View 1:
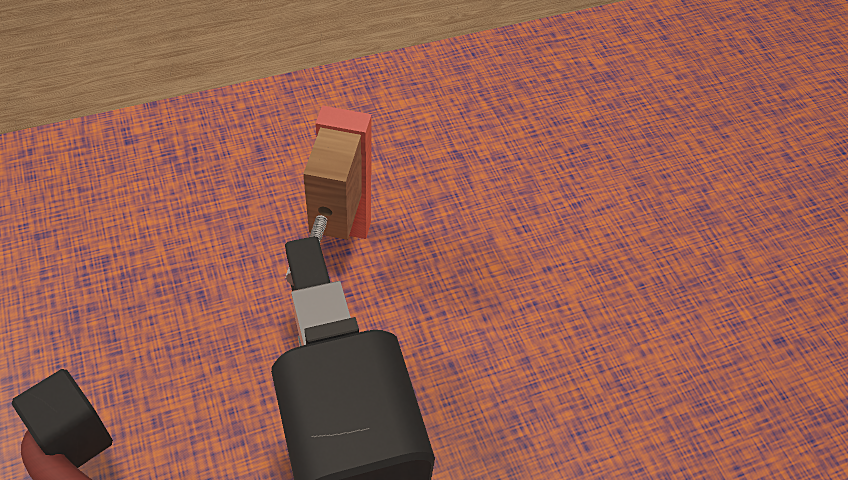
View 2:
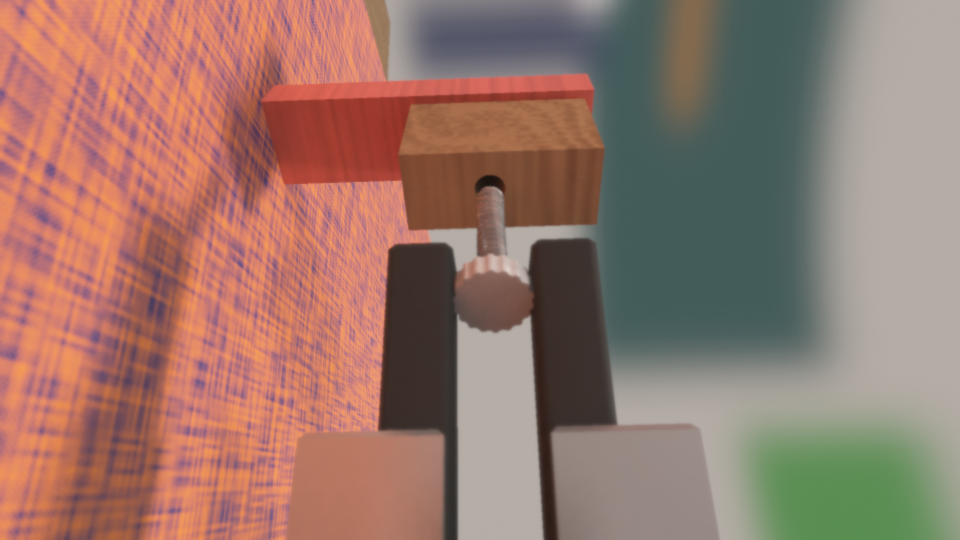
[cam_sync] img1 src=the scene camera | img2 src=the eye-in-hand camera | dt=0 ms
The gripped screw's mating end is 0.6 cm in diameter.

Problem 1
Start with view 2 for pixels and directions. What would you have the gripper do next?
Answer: It's lined up and straight, so push it straight in.
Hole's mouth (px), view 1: (325, 211)
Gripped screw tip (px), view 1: (321, 218)
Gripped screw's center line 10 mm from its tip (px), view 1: (316, 235)
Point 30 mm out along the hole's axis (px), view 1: (308, 261)
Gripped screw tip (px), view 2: (490, 197)
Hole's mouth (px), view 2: (490, 188)
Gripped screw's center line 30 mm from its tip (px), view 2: (492, 279)
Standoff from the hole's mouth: 4.8 mm
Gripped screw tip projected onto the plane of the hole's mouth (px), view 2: (489, 187)
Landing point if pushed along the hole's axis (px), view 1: (324, 211)
